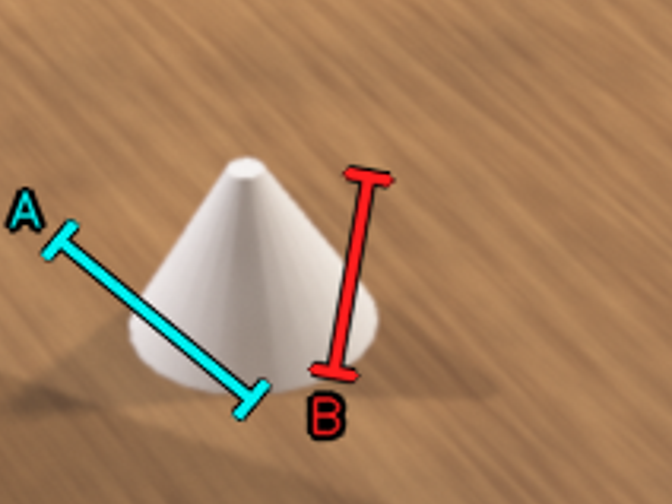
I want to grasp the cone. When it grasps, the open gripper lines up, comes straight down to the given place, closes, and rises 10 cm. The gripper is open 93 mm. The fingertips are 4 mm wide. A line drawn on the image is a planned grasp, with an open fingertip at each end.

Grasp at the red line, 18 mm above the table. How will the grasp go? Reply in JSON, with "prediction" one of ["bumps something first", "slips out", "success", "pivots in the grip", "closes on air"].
{"prediction": "closes on air"}
